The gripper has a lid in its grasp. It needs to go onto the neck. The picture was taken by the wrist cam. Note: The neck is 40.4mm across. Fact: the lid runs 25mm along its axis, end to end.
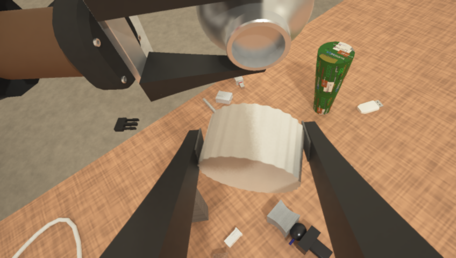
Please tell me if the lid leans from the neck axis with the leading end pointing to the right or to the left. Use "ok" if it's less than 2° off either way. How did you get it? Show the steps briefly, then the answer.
Leading end at (255, 129)
20 mm back along its center line: (249, 167)
If it were straight, that would be at (258, 167)
The difference has a component of 9.4 px to the left
At about 2.15 px/mm, that's 9.4 / 2.15 = 4.4 mm
Its back end leans asin(4.4 / 20) = 13° that way, so its leading end points to the right
So: Right

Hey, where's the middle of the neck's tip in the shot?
(258, 48)

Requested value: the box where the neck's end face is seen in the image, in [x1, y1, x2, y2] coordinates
[226, 21, 290, 70]

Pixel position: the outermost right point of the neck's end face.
(290, 44)

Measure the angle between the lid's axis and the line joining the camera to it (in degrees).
62°

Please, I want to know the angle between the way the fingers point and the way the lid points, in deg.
28°

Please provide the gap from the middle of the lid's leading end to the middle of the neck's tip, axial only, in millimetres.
57.4 mm

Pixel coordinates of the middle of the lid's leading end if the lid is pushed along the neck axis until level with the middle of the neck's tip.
(249, 49)

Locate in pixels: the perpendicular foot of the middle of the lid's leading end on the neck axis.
(266, 129)
